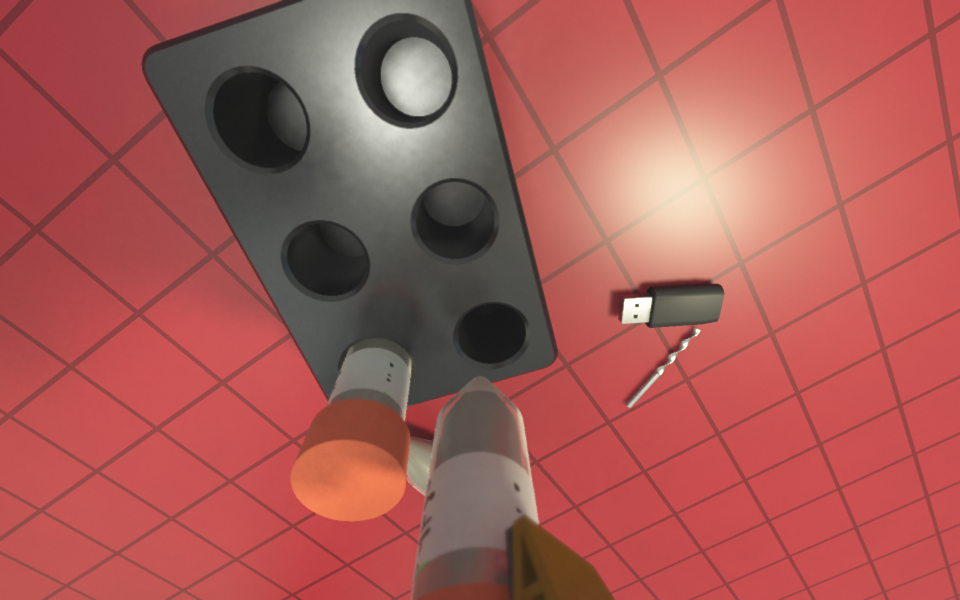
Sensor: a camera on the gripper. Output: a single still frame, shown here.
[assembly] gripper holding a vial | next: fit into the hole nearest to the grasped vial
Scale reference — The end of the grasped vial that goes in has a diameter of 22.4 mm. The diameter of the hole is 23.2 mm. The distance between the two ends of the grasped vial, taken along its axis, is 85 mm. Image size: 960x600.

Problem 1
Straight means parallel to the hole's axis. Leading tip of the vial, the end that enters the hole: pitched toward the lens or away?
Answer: Away

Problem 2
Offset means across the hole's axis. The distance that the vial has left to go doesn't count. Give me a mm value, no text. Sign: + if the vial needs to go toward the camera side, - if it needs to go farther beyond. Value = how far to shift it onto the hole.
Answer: 4.7

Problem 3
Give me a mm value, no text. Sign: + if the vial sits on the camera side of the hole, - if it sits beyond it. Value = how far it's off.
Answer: -4.7

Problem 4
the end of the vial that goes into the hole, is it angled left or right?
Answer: right

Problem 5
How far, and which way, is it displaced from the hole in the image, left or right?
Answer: 5.9 mm left
